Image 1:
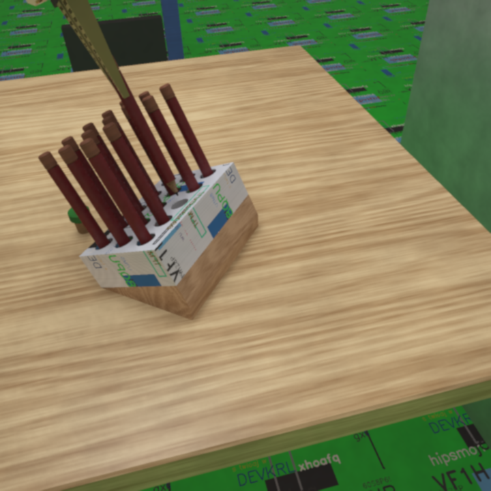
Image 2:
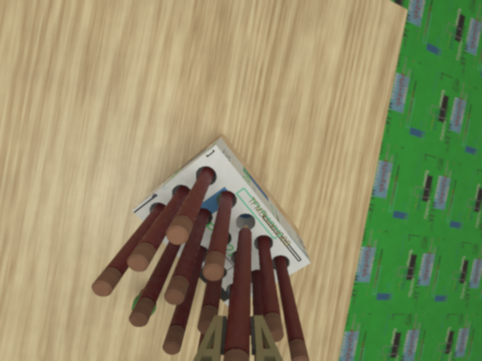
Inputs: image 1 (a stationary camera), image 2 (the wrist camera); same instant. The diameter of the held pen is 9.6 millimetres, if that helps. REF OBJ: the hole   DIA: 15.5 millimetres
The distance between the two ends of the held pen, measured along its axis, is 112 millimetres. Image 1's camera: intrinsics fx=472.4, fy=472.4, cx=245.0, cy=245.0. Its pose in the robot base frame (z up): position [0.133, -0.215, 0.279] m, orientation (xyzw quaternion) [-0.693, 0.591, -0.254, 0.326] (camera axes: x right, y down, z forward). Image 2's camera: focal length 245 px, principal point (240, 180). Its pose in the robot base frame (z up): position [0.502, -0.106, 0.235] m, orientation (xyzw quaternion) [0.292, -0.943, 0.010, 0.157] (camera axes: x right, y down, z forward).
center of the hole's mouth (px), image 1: (179, 203)
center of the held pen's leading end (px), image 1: (177, 195)
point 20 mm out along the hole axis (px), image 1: (167, 182)
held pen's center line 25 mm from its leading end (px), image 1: (163, 167)
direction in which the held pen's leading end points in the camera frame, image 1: [0.39, 0.81, 0.43]
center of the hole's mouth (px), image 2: (245, 222)
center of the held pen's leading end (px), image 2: (245, 224)
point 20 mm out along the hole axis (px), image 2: (245, 236)
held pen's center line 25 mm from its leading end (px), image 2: (244, 242)
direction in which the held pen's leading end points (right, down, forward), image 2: [0.05, -0.31, 0.95]
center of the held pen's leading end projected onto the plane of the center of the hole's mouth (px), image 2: (245, 220)
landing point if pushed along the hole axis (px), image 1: (181, 202)
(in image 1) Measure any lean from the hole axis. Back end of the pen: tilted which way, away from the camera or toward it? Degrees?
Away from the camera, 2°
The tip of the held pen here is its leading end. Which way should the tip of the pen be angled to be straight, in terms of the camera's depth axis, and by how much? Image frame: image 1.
Away from the camera, 2°
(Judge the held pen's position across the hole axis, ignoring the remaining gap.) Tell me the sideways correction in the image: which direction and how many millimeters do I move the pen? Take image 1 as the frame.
Left, 2.0 mm
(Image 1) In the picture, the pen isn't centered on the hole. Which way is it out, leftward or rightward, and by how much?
Rightward, 2.0 mm
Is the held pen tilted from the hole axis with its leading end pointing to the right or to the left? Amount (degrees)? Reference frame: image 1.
1 deg left
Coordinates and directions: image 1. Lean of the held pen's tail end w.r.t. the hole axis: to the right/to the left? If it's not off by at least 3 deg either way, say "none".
none
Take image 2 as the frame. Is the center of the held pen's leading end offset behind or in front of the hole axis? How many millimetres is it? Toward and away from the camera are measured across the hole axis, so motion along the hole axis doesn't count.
2.0 mm in front
